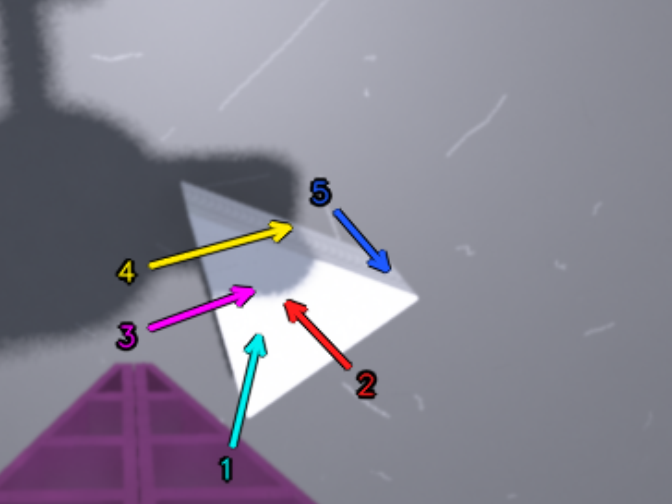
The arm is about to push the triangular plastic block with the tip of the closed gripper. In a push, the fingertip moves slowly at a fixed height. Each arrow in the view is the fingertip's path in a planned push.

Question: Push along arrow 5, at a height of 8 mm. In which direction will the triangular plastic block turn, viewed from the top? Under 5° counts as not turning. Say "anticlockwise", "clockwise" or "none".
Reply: clockwise
